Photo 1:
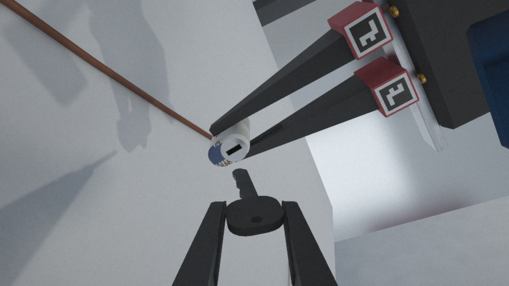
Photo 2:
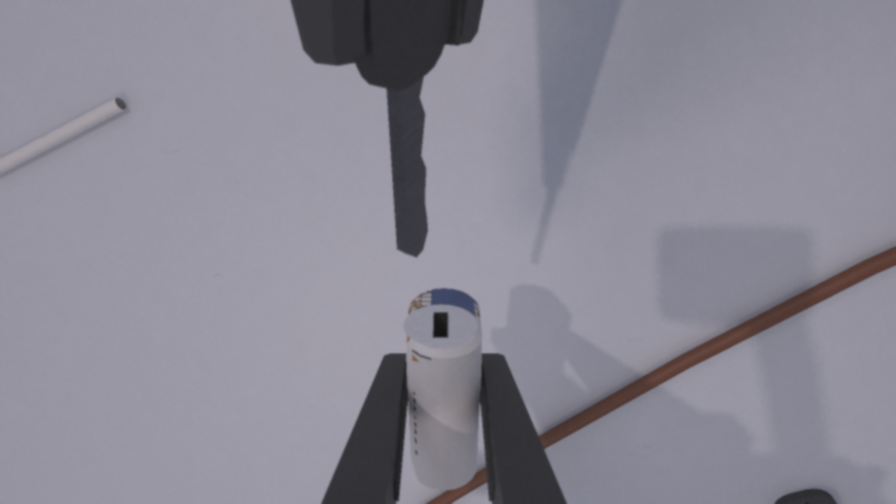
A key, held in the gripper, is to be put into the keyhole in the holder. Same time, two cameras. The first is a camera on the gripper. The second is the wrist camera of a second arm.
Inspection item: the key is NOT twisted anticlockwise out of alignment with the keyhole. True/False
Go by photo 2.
True
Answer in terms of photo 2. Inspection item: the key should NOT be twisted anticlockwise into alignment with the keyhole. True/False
False
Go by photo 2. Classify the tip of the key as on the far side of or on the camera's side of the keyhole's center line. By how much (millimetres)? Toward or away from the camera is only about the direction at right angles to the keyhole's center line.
0.0 mm
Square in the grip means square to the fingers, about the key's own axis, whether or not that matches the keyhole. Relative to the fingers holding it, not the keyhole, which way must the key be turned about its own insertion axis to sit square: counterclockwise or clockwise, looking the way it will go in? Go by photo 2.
Clockwise
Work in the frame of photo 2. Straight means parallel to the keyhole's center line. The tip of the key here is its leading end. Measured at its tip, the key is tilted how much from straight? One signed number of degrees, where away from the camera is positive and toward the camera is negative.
+13°
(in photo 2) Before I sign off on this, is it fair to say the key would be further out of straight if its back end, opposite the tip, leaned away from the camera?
No
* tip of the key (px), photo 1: (237, 170)
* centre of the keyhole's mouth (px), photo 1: (233, 149)
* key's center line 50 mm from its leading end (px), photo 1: (259, 228)
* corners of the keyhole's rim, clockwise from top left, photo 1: (225, 151), (239, 143), (242, 147), (228, 155)
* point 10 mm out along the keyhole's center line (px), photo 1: (232, 158)
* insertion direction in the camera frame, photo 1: [0.00, -0.43, 0.90]
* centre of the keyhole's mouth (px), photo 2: (440, 324)
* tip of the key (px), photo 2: (414, 252)
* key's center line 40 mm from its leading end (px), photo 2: (405, 8)
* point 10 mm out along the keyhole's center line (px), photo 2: (440, 277)
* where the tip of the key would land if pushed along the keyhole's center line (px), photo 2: (416, 325)
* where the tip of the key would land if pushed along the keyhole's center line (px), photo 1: (239, 156)
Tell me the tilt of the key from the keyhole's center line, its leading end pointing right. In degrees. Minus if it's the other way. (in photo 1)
-10
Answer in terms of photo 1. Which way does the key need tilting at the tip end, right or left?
Right
